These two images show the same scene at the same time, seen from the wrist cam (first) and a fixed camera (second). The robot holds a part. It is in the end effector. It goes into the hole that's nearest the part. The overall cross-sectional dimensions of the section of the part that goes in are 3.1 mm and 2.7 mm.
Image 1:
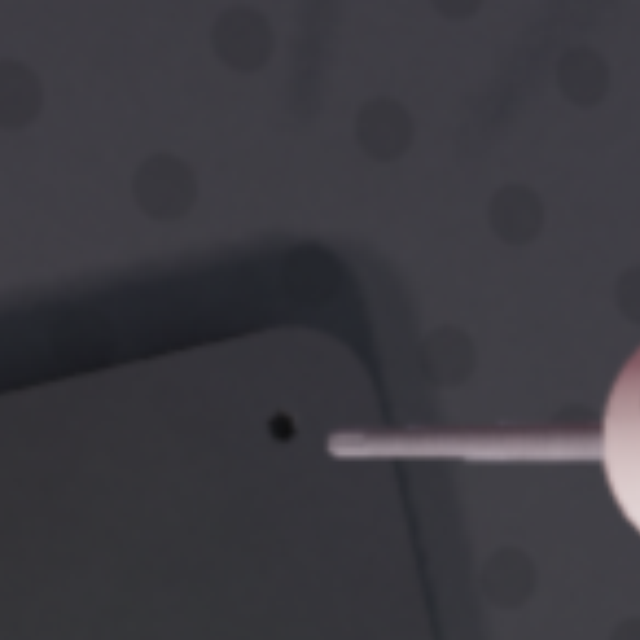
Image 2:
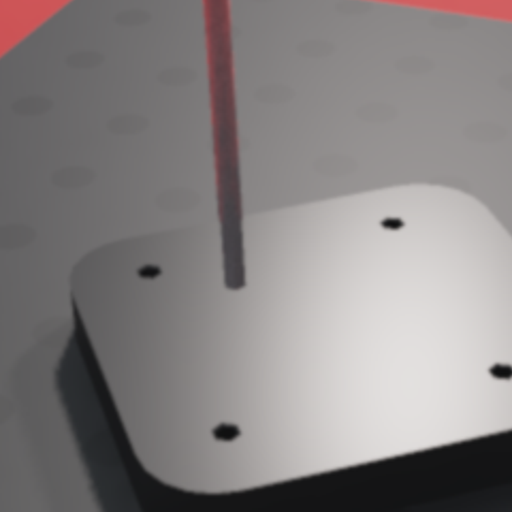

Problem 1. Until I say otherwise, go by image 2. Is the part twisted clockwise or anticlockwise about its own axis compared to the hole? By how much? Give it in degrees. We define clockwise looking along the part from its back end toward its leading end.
Unclear from this view: somewhere between 27° clockwise and 7° anticlockwise. A closer look or another angle would help.
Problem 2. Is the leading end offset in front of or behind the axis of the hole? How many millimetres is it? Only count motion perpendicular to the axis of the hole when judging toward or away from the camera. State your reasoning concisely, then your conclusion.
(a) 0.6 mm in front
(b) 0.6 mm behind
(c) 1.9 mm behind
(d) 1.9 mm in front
Image 2: leading end at [235, 284], hole at [226, 432]
Image 1: leading end at [338, 442], hole at [283, 426]
Let g be the gap along the axis, d the offset away from image 2's camera, and s the offset to the right in image 2
s ≈ 2.0 mm
In image 2 it looks 18.3 mm out along the axis: 0.77 g + 0.63 d = 18.3
In image 1 it looks 1.8 mm across the axis (down is positive): 1.0 d - 0.03 s = 1.8
Solving: g = 22.2 mm, d = 1.9 mm
So: c
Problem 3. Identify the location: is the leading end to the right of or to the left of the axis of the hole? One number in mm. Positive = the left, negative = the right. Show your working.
Leading end at [235, 284], hole at [226, 432]
Gap along the axis ≈ 22.2 mm
Pushed straight in, it lands at [241, 422]
Its miss has a component of 15.2 px to the right
Scale that way ≈ 7.55 px/mm
Offset = 15.2 / 7.55 = 2.0 mm
So: -2.0
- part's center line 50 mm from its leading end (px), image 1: [563, 439]
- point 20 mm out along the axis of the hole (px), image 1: [348, 425]
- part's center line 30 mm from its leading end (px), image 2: [221, 75]
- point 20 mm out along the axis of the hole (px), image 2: [220, 307]
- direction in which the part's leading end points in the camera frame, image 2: [0.07, 0.86, 0.50]
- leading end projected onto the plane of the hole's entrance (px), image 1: [267, 441]
